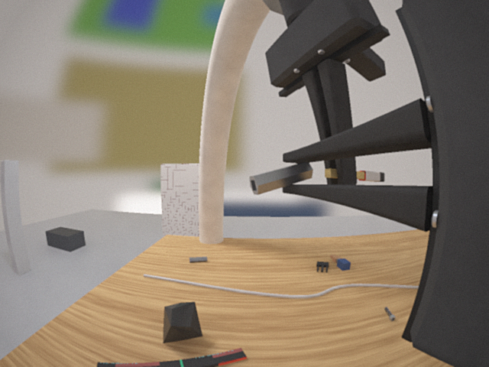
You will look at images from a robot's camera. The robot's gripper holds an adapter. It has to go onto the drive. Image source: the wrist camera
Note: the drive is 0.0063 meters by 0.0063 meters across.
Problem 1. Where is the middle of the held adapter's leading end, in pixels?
[307, 170]
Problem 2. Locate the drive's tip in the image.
[327, 173]
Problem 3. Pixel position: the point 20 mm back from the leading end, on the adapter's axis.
[283, 176]
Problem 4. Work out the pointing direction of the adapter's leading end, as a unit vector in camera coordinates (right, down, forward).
[0.91, -0.26, 0.32]
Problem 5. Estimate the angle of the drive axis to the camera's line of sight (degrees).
47°
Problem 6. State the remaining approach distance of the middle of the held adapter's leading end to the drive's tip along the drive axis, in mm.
19 mm
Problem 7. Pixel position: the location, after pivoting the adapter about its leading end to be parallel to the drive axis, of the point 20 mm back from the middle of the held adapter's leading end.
[282, 168]
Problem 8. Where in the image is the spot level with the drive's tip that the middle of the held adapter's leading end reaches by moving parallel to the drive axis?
[327, 171]
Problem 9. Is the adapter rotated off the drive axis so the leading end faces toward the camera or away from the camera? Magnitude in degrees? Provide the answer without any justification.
0°
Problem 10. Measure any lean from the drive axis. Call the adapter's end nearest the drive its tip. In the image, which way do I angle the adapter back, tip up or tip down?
Tip down
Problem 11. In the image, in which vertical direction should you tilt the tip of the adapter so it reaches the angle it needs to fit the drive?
Down
